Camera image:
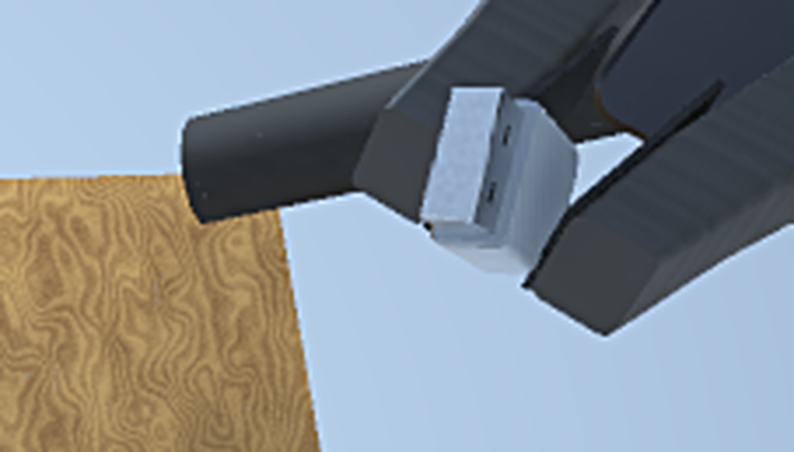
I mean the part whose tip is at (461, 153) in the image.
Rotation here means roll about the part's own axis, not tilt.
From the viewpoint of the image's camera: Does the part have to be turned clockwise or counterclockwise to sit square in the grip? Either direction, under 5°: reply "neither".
Clockwise
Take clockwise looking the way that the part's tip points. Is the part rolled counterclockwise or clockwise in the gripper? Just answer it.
Clockwise
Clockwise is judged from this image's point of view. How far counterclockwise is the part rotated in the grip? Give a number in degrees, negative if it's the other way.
26
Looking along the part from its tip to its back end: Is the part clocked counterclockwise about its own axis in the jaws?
Yes
